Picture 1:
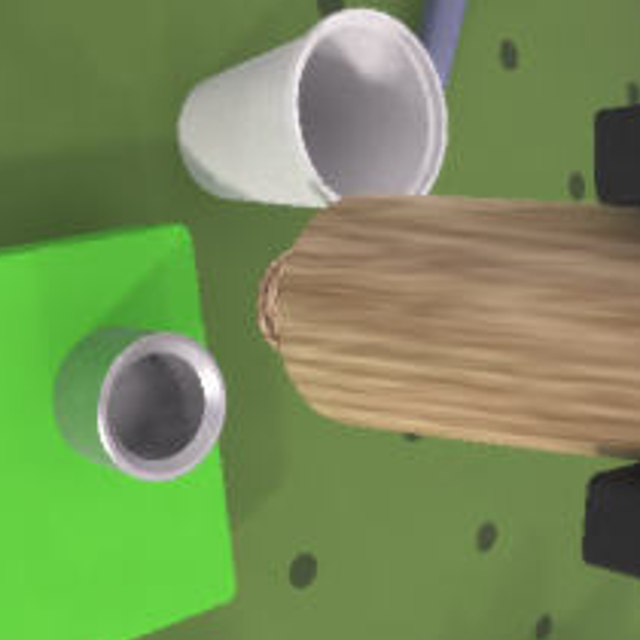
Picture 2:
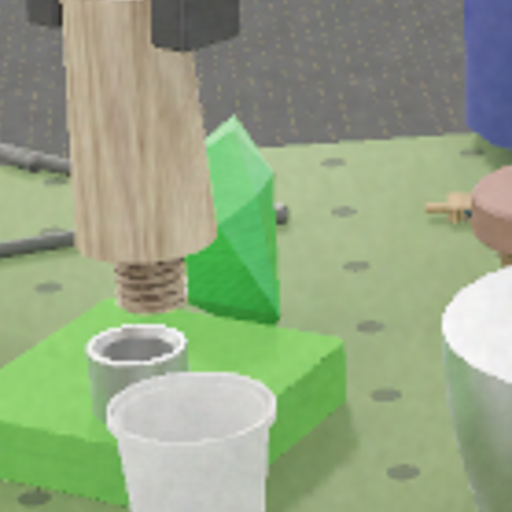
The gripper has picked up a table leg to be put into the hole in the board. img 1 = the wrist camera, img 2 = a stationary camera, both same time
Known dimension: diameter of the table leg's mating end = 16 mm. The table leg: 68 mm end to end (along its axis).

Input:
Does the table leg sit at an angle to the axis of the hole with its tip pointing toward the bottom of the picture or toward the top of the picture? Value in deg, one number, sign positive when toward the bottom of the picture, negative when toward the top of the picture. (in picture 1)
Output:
-1

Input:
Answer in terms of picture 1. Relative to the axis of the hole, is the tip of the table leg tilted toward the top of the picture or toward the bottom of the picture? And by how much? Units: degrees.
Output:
1° up

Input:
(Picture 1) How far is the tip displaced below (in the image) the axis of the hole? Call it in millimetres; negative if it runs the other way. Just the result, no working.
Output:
-18.2

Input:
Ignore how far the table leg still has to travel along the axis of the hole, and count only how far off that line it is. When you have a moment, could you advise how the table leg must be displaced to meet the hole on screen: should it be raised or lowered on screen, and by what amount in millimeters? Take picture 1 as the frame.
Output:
Lowered, 18.2 mm

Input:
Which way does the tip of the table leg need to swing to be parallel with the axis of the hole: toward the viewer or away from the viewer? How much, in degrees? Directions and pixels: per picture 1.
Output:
0°

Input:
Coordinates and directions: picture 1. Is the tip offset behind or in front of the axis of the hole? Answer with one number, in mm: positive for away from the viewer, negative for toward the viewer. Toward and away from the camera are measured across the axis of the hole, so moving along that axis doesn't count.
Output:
8.1

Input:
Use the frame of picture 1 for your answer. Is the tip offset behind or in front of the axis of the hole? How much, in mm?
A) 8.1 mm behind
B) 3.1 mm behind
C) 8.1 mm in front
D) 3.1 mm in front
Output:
A

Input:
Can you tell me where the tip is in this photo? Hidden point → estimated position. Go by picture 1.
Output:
(297, 302)

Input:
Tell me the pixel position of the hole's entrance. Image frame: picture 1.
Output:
(165, 408)

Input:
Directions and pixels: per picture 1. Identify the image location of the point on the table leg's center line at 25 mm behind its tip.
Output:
(424, 314)

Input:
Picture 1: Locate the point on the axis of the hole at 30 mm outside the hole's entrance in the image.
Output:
(289, 437)

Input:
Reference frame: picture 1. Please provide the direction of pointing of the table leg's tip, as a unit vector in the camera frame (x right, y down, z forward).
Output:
[-0.49, -0.01, 0.87]

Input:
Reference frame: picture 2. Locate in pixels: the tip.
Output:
(153, 302)

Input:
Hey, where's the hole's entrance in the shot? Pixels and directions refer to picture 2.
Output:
(136, 344)

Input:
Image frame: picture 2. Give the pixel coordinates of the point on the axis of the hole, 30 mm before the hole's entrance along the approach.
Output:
(125, 217)

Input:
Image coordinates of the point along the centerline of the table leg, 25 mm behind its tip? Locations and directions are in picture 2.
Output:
(142, 190)

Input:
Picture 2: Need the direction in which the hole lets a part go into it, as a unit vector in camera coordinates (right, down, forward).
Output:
[0.05, 0.83, 0.56]

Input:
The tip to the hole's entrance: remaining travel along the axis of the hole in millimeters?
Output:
17.6 mm

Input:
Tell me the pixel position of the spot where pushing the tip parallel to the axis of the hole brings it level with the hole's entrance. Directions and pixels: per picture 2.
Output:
(159, 377)

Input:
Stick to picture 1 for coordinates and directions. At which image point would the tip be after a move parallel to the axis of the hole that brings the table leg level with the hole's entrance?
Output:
(226, 298)
